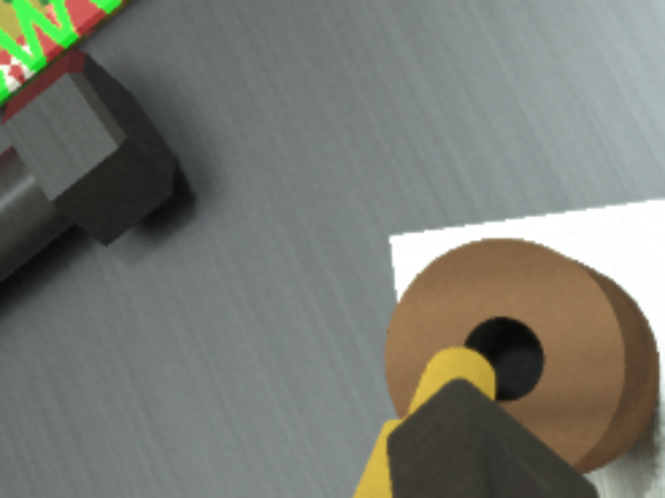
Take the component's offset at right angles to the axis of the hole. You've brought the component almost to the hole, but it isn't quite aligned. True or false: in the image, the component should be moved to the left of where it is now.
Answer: False
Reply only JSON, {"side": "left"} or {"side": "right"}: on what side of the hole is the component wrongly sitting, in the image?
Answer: {"side": "left"}
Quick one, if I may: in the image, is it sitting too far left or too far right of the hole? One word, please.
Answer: left
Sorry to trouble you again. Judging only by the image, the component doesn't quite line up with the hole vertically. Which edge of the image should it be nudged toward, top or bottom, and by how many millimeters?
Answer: Top, 2 mm
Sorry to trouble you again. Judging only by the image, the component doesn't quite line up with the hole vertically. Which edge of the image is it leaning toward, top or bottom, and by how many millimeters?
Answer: Bottom, 2 mm
